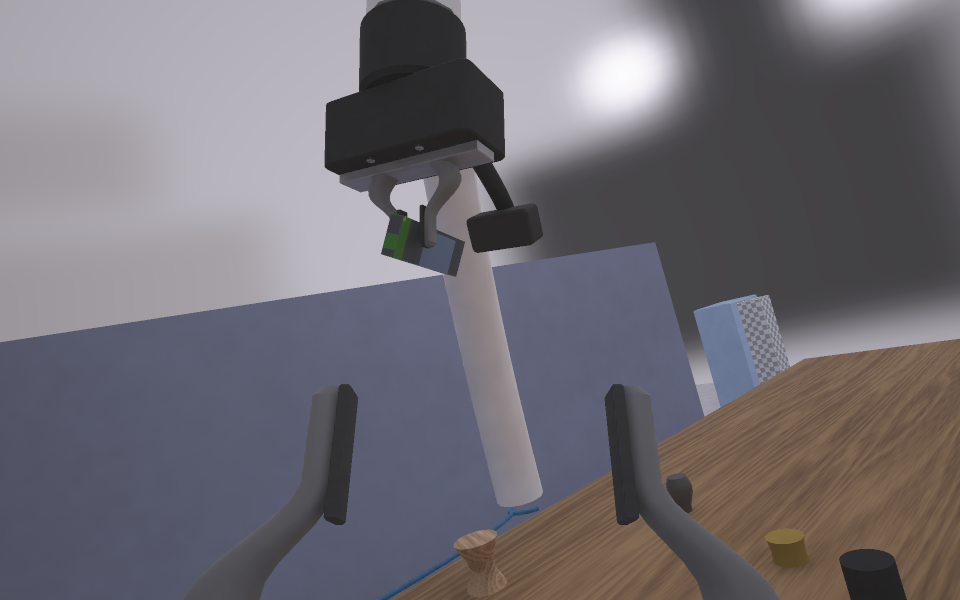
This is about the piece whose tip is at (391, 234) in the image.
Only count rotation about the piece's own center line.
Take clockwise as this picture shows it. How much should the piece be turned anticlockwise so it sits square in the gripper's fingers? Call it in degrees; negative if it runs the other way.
18
